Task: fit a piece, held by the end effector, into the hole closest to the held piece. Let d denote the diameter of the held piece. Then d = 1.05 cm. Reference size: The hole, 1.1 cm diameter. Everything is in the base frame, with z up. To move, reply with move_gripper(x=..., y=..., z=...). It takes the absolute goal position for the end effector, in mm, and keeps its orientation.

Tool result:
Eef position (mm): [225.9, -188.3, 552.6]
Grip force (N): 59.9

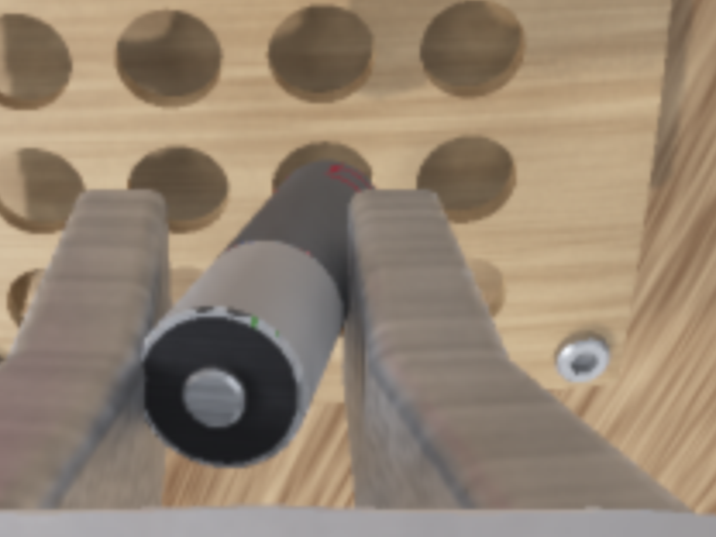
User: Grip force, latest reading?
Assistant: 59.9 N
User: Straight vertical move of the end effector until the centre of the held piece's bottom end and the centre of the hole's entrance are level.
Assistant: move_gripper(x=225.9, y=-188.3, z=539.2)
